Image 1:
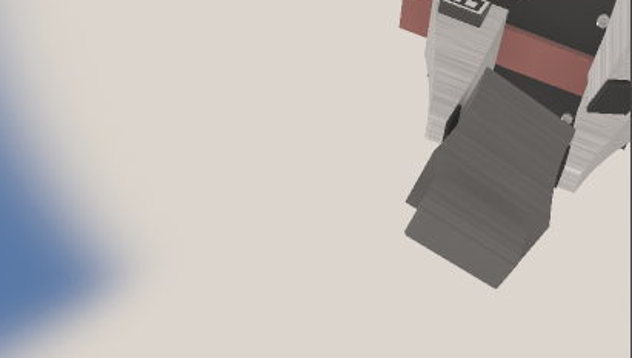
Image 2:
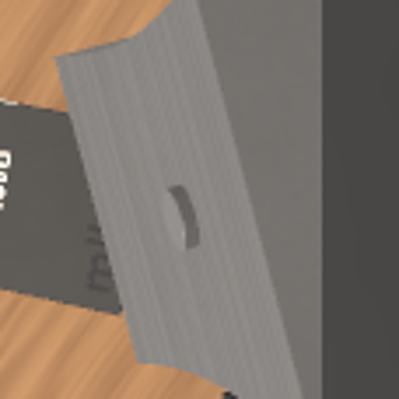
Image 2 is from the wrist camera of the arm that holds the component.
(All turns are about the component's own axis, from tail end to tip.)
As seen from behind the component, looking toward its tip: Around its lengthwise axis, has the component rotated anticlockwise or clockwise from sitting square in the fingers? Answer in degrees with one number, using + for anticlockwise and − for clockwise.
15
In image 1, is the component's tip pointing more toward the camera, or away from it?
toward
